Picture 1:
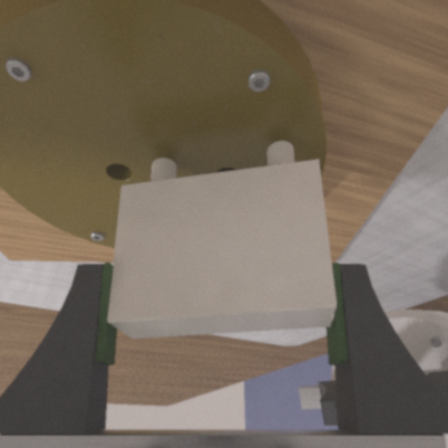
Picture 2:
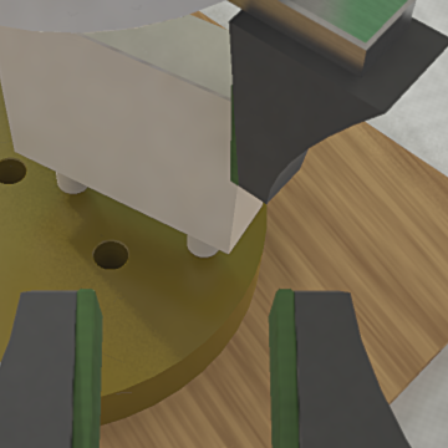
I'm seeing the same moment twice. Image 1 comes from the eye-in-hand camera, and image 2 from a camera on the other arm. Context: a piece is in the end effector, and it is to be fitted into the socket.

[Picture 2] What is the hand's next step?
Twist the piece 14° clockwise, as seen from its rear end. Shift the piece 19 mm left and 4 mm farther from the camera. Then guide it straight in.
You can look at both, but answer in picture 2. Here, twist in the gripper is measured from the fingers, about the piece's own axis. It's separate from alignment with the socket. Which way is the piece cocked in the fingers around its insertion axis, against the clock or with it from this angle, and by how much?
Against the clock, 11°
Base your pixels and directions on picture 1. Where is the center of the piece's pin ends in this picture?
(220, 157)
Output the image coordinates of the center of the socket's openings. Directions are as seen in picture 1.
(173, 174)
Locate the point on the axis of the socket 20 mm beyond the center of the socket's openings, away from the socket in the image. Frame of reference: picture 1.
(171, 225)
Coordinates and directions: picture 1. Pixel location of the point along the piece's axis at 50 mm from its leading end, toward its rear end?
(221, 308)
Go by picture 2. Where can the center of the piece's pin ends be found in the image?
(137, 213)
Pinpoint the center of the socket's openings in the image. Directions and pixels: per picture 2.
(58, 211)
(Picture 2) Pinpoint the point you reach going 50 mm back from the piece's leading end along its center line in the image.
(133, 42)
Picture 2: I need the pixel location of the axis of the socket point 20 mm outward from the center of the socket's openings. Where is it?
(50, 153)
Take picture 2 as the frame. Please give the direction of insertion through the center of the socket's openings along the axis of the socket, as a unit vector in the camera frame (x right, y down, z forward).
[-0.04, 0.48, 0.88]
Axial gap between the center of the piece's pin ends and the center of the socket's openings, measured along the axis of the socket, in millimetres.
3 mm
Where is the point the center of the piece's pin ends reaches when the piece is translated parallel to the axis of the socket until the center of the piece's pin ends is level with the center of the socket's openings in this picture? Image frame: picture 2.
(137, 220)
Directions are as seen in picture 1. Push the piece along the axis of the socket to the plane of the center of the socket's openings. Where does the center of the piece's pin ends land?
(220, 150)
